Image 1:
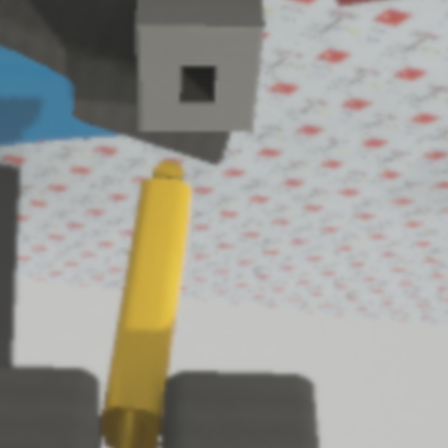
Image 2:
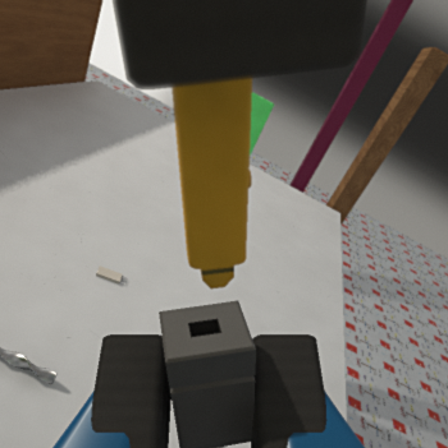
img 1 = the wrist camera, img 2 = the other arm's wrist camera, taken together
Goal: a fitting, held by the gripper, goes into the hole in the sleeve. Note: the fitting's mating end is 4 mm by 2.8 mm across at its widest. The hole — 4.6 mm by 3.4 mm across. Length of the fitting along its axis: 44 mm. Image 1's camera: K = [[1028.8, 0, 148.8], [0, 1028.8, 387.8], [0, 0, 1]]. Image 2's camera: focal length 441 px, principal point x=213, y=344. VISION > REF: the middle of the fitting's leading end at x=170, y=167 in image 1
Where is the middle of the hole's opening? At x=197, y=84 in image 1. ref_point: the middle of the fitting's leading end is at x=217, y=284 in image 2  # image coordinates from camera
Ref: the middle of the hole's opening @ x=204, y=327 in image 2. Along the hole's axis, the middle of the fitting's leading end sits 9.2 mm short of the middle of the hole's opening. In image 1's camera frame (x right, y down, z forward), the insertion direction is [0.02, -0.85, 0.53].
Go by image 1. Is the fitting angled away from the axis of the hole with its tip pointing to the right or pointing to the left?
Right

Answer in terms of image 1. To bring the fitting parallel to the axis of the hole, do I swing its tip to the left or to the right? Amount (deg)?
Left, 6°

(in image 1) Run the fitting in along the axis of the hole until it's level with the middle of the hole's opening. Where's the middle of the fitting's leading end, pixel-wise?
x=171, y=98

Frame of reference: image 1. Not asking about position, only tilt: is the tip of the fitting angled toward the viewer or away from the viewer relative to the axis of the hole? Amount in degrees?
0°

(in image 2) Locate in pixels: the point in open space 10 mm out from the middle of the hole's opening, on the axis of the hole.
x=200, y=271

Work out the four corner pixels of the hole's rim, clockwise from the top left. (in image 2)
x=187, y=322, x=217, y=318, x=221, y=332, x=190, y=337

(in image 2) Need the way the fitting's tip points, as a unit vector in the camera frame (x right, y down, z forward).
[0.03, 0.66, 0.75]

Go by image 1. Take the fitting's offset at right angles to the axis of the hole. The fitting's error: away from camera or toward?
Away from the camera.

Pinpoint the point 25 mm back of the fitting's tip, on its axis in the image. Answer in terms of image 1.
x=136, y=394

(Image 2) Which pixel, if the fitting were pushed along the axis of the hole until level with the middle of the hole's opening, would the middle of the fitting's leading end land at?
x=219, y=337
